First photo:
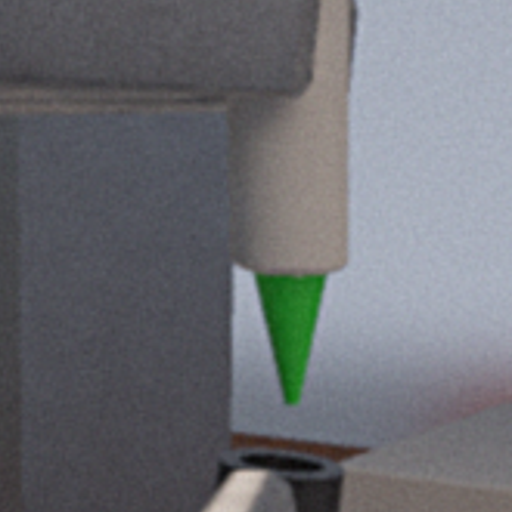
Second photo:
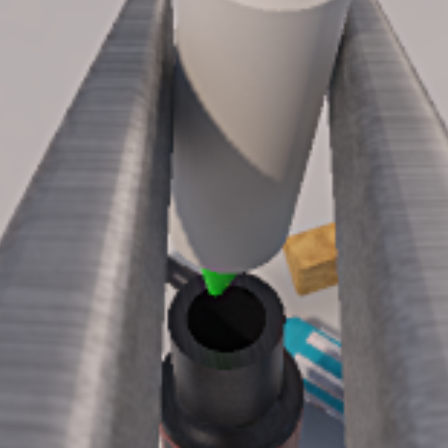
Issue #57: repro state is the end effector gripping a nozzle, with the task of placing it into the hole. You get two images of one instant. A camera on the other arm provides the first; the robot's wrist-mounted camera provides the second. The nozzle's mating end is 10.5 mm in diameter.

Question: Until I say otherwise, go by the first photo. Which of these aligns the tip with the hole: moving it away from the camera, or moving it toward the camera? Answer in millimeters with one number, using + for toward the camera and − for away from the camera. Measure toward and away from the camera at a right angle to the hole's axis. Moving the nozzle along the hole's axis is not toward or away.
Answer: 1.3
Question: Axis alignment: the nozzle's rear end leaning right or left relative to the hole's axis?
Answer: left
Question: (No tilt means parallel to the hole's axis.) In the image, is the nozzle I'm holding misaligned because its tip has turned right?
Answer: Yes
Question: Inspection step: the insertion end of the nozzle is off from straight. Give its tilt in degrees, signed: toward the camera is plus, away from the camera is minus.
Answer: -4°
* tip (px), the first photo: [291, 404]
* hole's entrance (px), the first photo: [282, 463]
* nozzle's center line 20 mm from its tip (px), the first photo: [290, 263]
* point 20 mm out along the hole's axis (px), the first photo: [299, 323]
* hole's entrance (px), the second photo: [226, 317]
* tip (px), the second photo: [215, 288]
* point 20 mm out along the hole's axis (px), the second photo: [223, 242]
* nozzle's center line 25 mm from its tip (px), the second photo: [230, 198]
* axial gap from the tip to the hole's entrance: 8.3 mm
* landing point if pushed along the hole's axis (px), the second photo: [217, 318]
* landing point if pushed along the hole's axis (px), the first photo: [285, 461]
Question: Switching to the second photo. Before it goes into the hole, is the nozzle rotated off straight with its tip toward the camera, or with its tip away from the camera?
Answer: It's rotated with its tip away from the camera.
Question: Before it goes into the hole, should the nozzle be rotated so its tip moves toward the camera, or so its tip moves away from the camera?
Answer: It should be rotated so its tip moves toward the camera.
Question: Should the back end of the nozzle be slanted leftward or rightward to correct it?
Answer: It should be slanted leftward.
